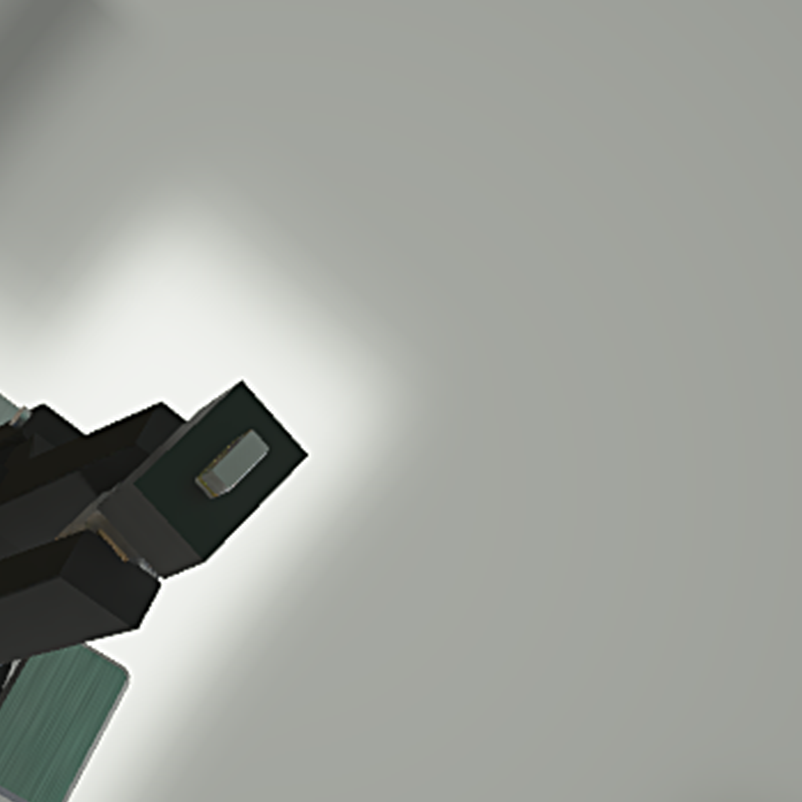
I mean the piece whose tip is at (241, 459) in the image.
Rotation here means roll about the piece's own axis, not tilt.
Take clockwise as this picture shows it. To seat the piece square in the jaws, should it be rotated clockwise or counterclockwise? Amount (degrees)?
Counterclockwise, 15°
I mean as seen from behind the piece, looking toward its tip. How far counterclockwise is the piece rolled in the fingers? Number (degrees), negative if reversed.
15
